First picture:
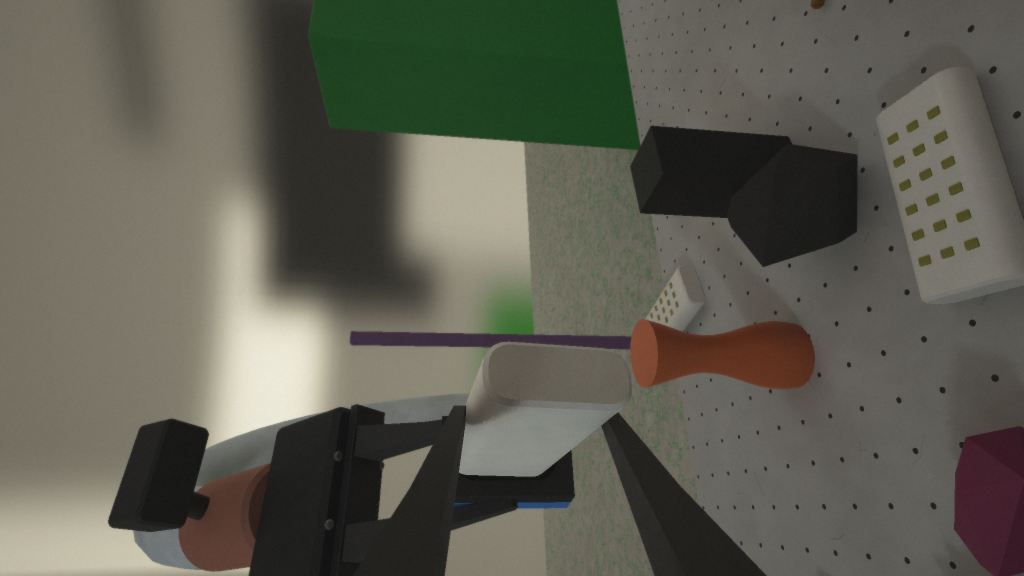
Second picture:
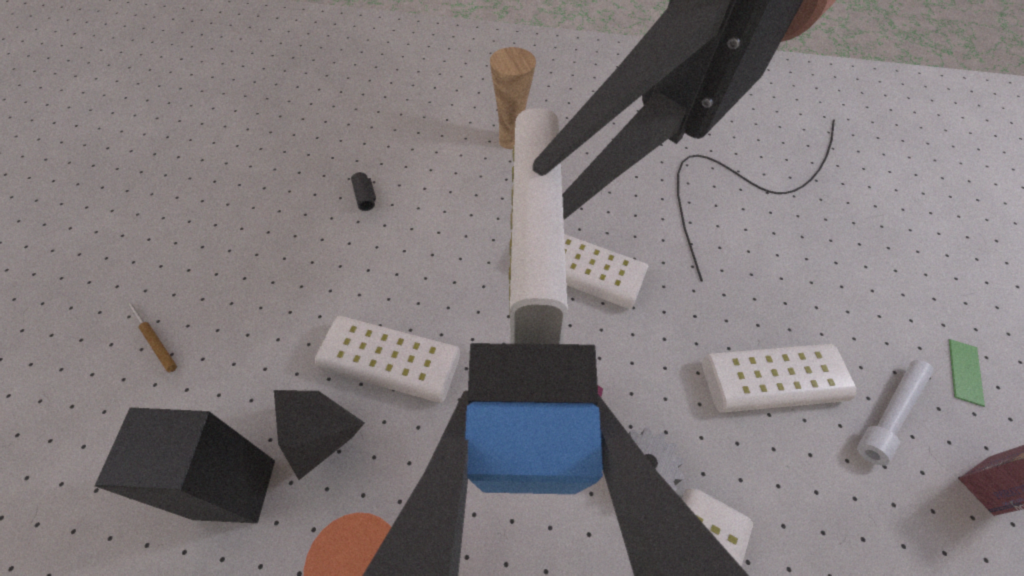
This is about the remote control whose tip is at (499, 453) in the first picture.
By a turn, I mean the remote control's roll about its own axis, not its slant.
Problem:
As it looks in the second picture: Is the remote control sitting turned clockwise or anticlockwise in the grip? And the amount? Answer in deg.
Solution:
0 degrees
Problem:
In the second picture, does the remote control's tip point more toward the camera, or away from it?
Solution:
toward
